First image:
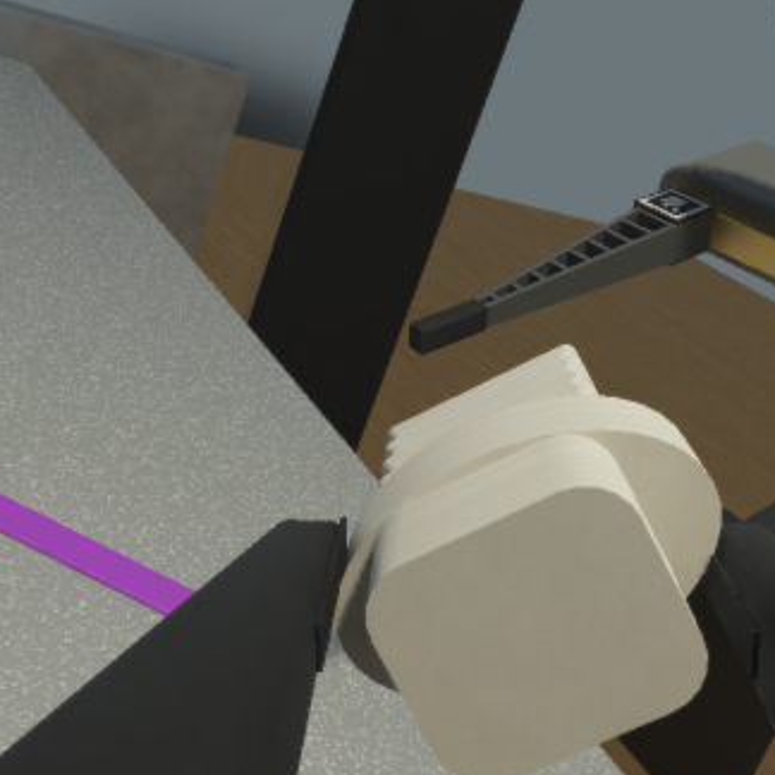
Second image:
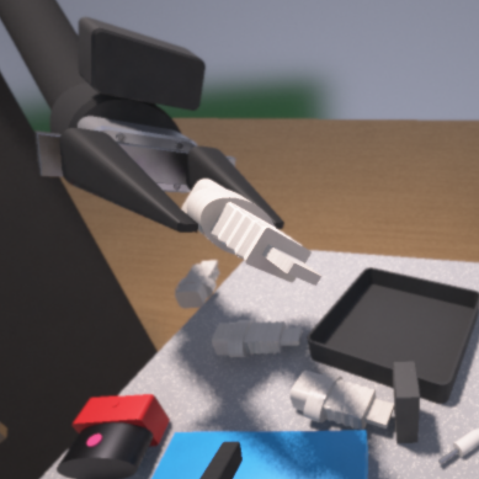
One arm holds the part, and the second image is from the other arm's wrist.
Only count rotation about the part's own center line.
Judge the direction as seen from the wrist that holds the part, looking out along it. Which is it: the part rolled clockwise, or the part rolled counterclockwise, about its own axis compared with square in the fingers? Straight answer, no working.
counterclockwise
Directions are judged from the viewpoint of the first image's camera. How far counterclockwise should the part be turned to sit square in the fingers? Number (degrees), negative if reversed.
-27
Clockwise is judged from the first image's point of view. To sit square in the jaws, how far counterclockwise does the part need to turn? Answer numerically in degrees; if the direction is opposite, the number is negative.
-27
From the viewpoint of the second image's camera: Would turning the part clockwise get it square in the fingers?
no
